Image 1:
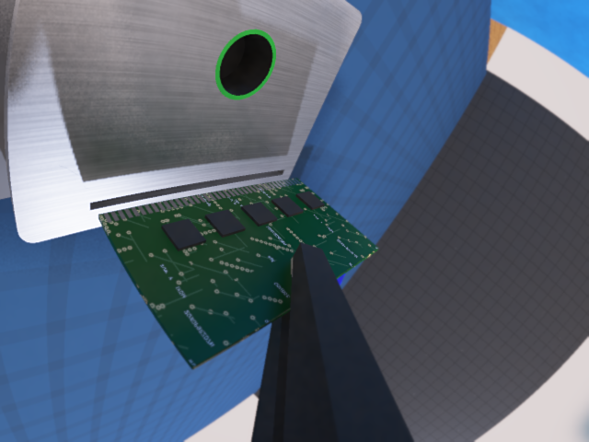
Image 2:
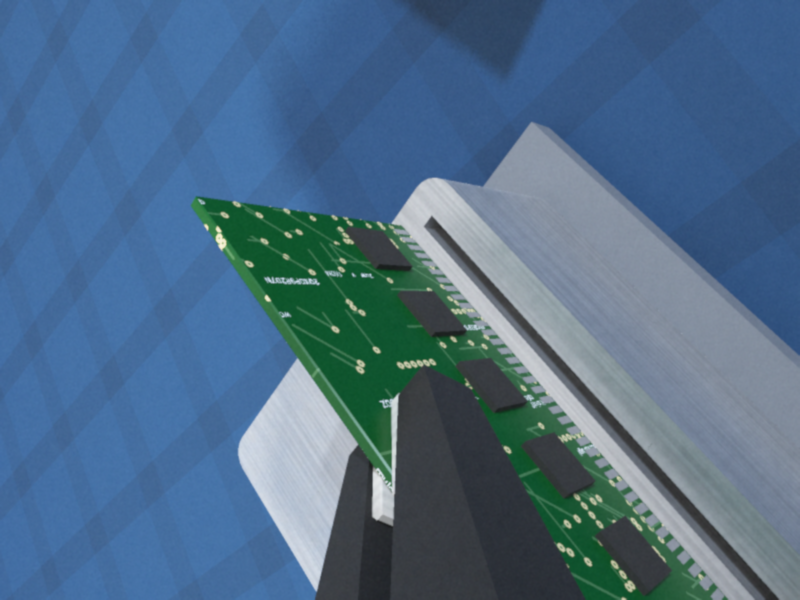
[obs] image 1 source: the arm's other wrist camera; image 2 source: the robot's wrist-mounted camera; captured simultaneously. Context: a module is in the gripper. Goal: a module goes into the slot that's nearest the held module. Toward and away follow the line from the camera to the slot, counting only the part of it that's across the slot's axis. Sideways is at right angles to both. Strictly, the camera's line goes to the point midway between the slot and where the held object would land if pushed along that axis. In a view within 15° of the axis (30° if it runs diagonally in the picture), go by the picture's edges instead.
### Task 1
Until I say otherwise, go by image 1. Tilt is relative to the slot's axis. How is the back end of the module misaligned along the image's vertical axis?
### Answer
Tilted down
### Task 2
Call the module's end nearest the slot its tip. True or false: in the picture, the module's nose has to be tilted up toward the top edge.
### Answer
False
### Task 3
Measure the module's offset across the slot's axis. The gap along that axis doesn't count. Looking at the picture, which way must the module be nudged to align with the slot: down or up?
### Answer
Down
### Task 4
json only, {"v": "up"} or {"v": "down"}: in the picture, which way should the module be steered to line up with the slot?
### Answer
{"v": "down"}
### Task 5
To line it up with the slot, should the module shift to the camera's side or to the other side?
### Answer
the other side
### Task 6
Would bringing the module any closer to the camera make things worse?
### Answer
Yes
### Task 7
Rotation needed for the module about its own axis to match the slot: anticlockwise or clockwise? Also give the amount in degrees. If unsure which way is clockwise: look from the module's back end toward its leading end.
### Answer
0°
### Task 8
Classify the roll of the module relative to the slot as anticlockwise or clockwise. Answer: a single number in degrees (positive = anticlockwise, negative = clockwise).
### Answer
0
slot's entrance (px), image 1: [207, 184]
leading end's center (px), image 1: [219, 192]
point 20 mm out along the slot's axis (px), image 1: [244, 219]
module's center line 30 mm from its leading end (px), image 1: [281, 255]
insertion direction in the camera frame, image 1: [-0.71, -0.59, 0.39]
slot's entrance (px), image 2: [579, 390]
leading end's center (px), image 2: [554, 406]
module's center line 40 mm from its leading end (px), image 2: [396, 445]
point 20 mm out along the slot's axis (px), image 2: [516, 406]
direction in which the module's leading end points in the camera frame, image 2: [0.60, 0.01, 0.80]
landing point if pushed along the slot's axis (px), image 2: [575, 400]
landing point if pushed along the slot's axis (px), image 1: [207, 180]
